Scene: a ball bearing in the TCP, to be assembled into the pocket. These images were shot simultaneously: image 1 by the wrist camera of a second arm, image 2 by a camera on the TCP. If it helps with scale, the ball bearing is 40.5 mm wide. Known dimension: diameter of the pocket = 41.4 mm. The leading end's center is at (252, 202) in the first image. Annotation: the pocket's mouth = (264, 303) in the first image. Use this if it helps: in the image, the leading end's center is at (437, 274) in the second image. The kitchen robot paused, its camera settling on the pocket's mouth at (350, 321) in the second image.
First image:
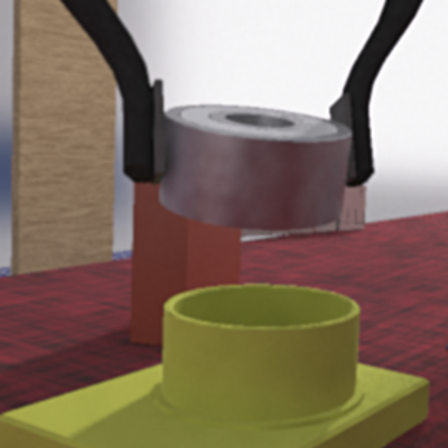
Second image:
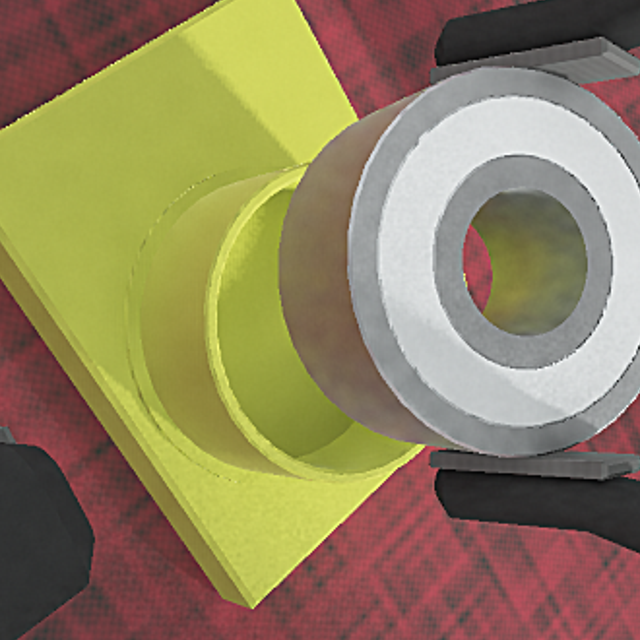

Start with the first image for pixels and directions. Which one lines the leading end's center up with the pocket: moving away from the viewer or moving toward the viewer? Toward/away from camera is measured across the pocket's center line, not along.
away
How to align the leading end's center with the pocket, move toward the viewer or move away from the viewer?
away
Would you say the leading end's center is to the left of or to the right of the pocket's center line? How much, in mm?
left, 3.4 mm
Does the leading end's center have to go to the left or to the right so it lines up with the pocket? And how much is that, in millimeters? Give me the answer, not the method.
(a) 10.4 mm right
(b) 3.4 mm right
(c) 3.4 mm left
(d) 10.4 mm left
b
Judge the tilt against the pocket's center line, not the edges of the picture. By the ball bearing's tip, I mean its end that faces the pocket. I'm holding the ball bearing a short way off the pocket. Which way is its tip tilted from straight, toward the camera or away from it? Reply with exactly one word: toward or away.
away
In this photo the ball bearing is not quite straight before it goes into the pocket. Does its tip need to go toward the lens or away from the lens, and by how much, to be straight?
Toward the lens, 9.8°
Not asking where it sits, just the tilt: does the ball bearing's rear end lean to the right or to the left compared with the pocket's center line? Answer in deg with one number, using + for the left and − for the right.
-2.9
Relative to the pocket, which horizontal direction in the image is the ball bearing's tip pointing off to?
Left
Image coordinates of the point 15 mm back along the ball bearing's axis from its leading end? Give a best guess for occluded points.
(258, 137)
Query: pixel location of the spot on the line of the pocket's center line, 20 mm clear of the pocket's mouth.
(267, 219)
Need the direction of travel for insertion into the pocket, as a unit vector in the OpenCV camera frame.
[-0.05, 0.99, 0.09]
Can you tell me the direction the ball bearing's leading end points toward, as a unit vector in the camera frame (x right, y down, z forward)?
[-0.13, 0.96, 0.24]
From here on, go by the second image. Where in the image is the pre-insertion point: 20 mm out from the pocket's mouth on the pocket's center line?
(442, 316)
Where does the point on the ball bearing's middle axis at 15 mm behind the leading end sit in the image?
(506, 264)
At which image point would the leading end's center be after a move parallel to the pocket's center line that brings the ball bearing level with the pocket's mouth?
(322, 286)
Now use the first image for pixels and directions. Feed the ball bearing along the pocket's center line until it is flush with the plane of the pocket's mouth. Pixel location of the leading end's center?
(249, 309)
